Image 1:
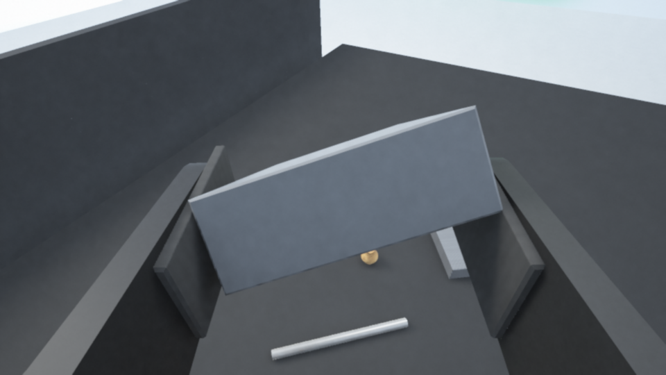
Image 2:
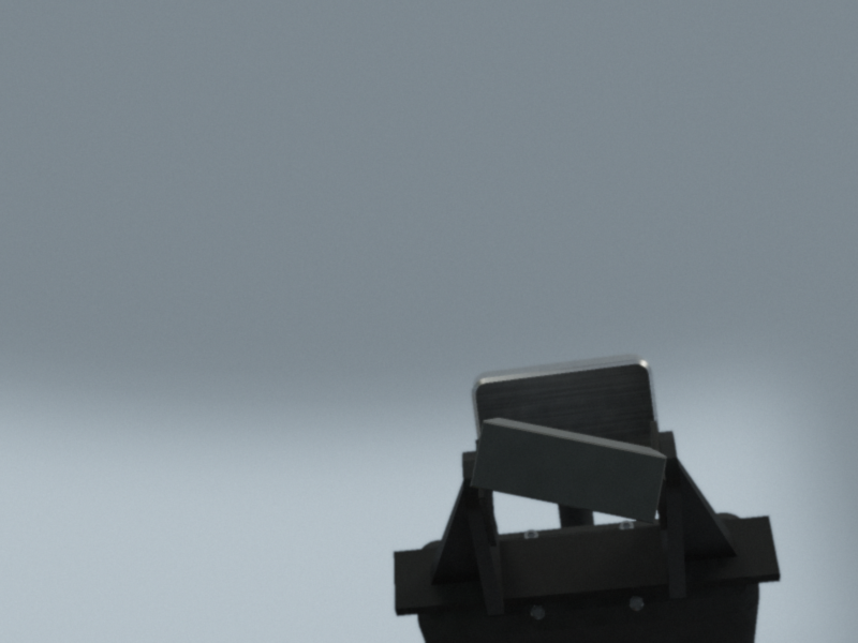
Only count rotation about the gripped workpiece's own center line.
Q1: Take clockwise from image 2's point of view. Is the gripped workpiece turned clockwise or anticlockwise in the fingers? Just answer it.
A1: Clockwise
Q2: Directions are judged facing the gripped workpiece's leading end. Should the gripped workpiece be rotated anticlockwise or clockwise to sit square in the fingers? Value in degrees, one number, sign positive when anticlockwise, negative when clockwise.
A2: 17
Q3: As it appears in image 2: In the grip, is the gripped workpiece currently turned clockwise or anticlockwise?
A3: Clockwise
